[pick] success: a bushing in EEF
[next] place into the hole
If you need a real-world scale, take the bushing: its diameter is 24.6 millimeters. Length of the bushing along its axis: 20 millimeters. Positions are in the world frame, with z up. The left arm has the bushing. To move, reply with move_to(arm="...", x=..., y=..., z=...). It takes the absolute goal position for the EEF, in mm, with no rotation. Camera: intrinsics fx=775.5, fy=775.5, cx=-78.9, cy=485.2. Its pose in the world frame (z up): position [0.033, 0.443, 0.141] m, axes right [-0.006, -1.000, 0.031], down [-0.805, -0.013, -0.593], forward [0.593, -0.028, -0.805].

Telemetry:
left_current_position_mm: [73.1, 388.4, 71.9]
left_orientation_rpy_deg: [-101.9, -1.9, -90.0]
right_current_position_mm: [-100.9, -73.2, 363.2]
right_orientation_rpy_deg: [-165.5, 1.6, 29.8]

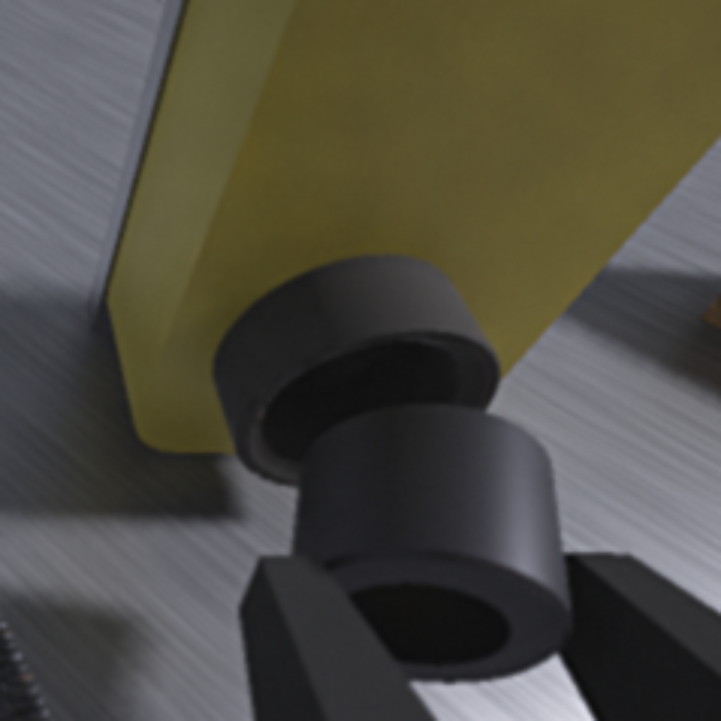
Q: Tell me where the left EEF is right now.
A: [73.1, 388.4, 71.9]
